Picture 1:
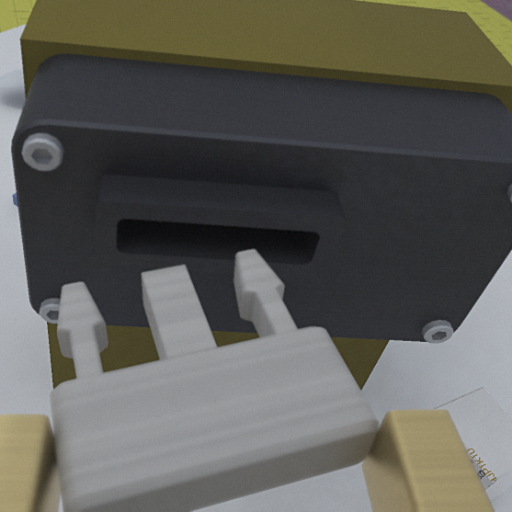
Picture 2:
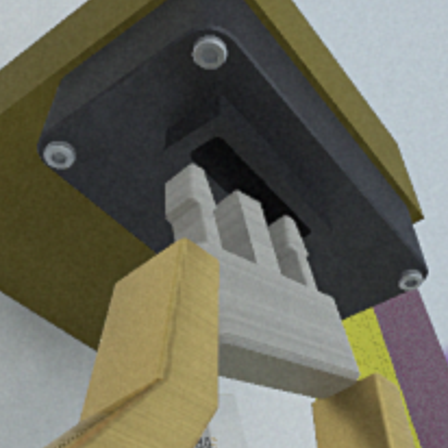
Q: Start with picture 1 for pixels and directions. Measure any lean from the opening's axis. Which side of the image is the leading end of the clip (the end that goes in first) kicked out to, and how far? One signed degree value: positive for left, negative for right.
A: 15°
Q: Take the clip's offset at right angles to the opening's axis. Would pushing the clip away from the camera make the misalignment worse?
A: No
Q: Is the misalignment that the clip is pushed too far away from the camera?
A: No
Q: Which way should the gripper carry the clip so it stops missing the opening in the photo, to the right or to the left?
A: It should carry it to the right.
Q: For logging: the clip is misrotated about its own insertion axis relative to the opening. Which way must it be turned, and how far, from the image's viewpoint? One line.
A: clockwise 6 degrees
